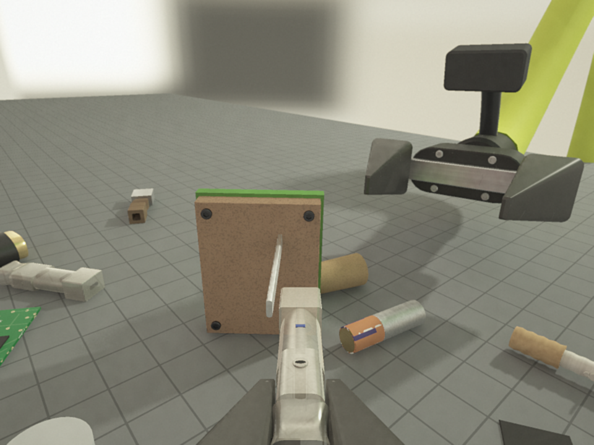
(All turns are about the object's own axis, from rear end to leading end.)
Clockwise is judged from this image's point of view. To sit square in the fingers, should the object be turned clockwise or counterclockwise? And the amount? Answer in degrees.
0 degrees
